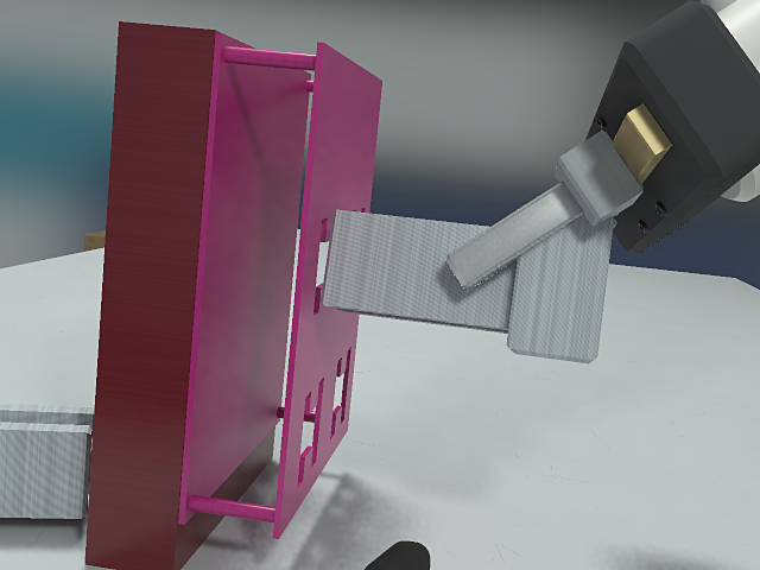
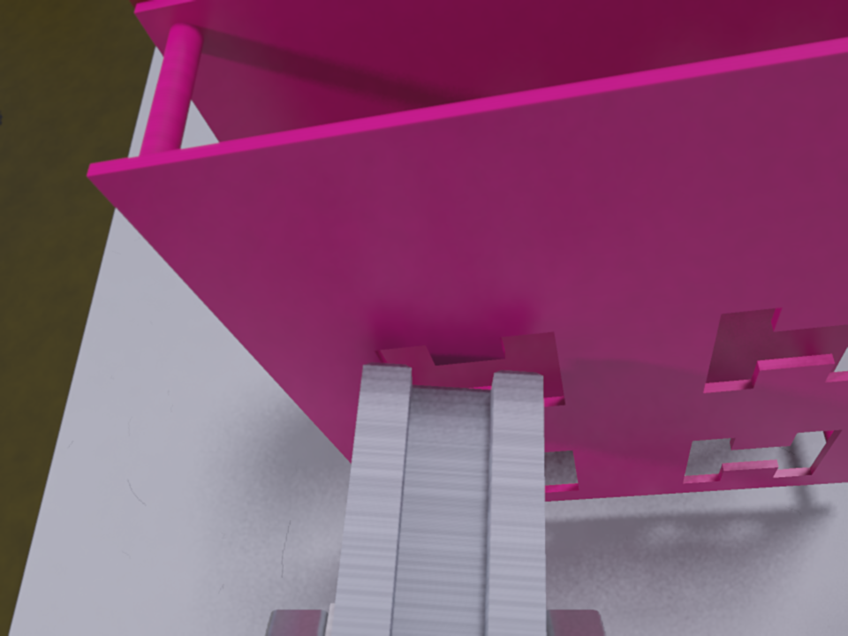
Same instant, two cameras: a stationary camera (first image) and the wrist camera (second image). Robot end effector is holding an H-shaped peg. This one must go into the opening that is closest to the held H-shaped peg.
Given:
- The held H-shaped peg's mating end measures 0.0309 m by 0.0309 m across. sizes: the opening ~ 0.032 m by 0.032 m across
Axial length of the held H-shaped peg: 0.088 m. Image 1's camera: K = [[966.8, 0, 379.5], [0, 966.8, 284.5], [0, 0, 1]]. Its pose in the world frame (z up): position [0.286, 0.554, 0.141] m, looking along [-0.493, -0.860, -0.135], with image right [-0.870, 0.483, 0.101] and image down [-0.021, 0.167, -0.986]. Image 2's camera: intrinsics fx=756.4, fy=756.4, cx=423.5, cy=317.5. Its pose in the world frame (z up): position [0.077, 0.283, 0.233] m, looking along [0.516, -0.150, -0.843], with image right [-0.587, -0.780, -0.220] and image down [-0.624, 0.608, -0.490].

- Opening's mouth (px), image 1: (326, 263)
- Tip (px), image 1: (336, 262)
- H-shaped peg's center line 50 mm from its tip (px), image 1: (485, 280)
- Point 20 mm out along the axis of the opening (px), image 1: (384, 270)
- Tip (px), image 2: (450, 399)
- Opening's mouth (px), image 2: (476, 379)
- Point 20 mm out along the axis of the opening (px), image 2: (480, 480)
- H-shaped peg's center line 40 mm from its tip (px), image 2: (438, 624)
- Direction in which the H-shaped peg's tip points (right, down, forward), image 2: [0.07, -0.87, 0.49]
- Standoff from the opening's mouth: 4.2 mm
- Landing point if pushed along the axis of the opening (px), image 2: (450, 379)
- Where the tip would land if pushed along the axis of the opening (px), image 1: (324, 261)
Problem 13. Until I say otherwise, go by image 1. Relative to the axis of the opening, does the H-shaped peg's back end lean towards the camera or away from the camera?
Towards
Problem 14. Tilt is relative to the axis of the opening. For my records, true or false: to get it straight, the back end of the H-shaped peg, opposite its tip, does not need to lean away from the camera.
False
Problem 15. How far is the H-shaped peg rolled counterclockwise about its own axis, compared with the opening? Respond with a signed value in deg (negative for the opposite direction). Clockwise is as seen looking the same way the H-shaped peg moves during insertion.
-13
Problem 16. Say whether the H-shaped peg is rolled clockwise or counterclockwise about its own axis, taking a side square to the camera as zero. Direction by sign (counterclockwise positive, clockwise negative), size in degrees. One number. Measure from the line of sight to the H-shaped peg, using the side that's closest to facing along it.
-6
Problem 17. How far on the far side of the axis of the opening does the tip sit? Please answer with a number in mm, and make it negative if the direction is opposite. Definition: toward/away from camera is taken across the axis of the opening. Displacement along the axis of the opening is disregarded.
-5.1
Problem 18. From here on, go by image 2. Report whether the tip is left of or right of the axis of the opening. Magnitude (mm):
Left, 5.1 mm
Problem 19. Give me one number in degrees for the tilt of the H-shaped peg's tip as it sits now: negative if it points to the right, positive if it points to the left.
-4°
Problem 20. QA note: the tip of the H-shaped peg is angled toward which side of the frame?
Right
